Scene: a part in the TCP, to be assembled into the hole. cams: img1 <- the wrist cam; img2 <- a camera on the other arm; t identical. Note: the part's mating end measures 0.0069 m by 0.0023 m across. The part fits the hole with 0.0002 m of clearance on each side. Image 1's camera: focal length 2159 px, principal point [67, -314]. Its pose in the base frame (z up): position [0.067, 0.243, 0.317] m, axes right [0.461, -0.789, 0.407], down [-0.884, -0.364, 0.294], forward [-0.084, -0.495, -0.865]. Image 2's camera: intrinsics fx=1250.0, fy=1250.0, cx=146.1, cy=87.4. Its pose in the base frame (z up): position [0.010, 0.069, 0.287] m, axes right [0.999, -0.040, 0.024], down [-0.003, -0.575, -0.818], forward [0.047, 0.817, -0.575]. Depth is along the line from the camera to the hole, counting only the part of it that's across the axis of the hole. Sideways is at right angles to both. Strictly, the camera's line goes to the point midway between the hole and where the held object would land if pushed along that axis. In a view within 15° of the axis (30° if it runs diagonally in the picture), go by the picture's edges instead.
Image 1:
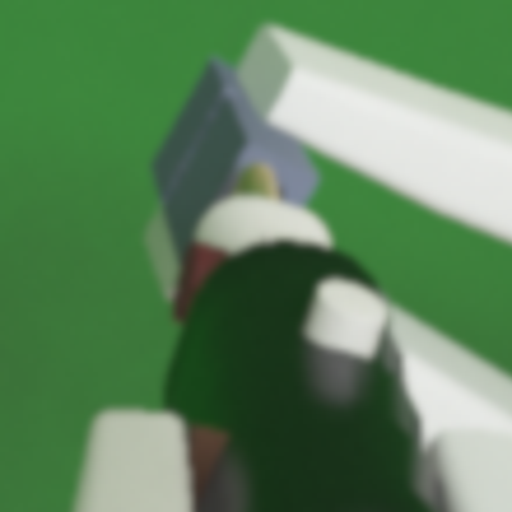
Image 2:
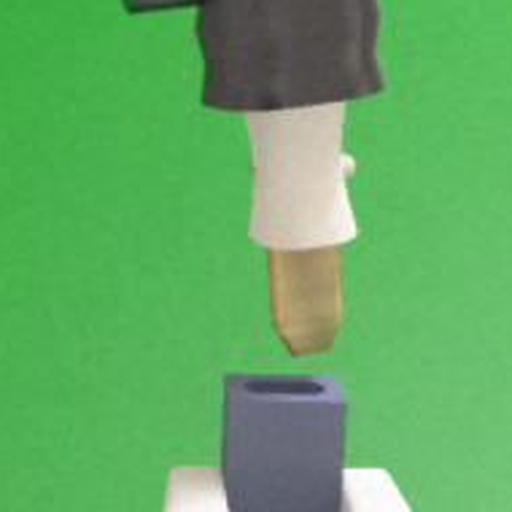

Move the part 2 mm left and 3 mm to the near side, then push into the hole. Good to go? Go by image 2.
Not yet. Tilt the part's back end 7° right, pivoting on its leading end. Turn it 12° clockwise, as seen from its back end. Then make that move, and guide it straight in.
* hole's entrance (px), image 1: [248, 223]
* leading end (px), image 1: [243, 189]
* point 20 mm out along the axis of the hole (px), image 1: [292, 335]
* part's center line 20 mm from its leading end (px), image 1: [270, 332]
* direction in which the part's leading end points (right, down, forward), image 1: [0.00, -0.20, 0.98]
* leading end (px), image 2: [310, 351]
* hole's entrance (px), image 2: [284, 387]
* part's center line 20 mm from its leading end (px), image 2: [295, 136]
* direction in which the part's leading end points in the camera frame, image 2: [0.09, 0.98, 0.19]
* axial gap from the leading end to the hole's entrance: 3 mm
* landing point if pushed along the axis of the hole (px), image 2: [308, 377]
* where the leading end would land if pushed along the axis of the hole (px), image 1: [238, 178]
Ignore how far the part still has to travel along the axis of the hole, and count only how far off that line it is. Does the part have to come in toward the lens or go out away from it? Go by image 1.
out
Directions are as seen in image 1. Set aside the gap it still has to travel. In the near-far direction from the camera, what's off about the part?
It's too near the camera.
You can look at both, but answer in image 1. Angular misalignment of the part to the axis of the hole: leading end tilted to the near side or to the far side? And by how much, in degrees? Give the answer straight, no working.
5° to the near side
